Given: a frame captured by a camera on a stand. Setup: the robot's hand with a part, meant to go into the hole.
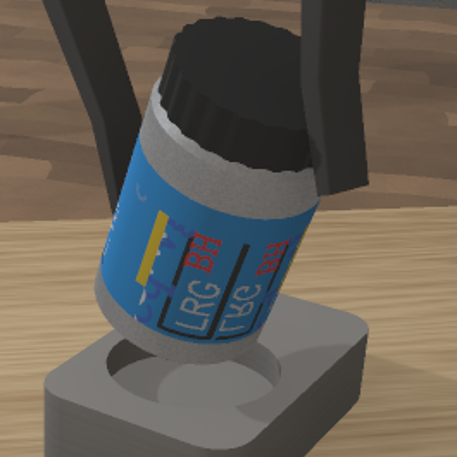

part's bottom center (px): (177, 305)
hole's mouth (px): (193, 364)
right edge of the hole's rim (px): (281, 369)
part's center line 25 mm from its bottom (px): (202, 238)
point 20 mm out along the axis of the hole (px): (197, 302)
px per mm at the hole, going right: 3.5
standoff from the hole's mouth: 0.0209 m
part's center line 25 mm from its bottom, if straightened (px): (182, 221)
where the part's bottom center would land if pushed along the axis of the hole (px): (173, 372)

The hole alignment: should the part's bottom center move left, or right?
right

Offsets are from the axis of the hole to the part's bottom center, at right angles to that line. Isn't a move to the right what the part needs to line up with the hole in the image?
Yes

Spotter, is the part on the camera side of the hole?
Yes

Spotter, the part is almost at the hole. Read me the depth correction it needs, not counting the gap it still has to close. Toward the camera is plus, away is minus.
-5.3 mm

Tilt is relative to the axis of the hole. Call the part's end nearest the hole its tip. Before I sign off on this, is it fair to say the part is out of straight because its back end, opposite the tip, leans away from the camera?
No

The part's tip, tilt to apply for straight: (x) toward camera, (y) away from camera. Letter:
x

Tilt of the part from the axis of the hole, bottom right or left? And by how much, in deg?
left, 13 degrees

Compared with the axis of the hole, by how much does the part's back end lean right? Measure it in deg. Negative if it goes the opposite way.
13
